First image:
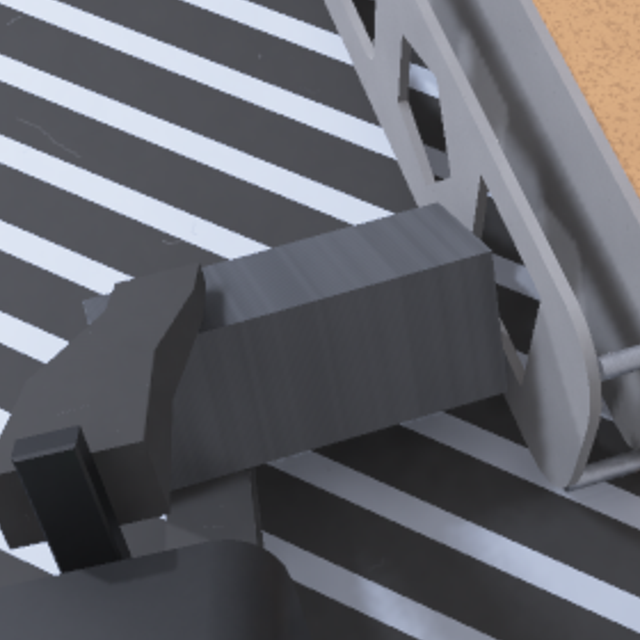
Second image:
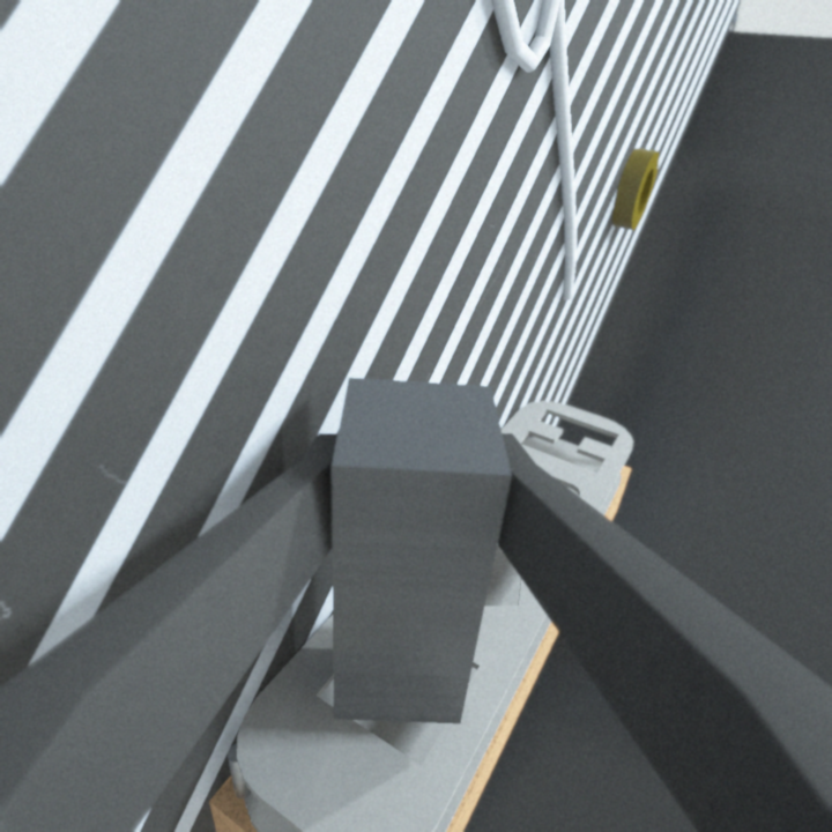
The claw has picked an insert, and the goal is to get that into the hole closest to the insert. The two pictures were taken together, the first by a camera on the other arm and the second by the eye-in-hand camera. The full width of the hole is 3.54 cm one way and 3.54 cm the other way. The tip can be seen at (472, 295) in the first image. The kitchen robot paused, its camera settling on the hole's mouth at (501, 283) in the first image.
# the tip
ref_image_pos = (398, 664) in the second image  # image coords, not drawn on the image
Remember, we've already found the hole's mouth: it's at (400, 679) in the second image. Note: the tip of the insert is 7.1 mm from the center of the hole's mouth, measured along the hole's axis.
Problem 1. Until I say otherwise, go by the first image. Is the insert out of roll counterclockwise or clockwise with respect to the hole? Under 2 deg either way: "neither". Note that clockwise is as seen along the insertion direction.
counterclockwise
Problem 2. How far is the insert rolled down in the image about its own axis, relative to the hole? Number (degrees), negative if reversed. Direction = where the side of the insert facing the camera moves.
-31
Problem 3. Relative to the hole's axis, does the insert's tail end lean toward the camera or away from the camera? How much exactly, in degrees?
0 deg
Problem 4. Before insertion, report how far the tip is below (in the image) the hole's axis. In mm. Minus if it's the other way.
+1
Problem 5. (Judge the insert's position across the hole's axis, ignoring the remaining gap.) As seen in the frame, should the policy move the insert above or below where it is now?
Above
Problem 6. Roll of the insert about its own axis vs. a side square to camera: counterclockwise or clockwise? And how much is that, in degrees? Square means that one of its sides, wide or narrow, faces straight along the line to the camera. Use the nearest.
clockwise, 26 deg
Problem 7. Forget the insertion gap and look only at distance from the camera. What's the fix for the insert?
Move it toward the camera.
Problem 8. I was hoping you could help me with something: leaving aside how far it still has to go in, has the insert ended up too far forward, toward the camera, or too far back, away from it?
back
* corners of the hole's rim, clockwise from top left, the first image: (480, 173), (541, 298), (521, 387), (466, 270)
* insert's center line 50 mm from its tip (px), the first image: (263, 355)
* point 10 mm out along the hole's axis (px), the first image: (460, 295)
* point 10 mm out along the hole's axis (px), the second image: (402, 659)
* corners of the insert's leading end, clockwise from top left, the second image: (345, 613), (453, 618), (460, 723), (333, 719)
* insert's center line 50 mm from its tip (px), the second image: (410, 540)
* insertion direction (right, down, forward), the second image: [-0.07, 0.84, 0.54]
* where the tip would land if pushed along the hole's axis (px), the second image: (397, 678)
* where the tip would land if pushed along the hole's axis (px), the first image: (501, 287)
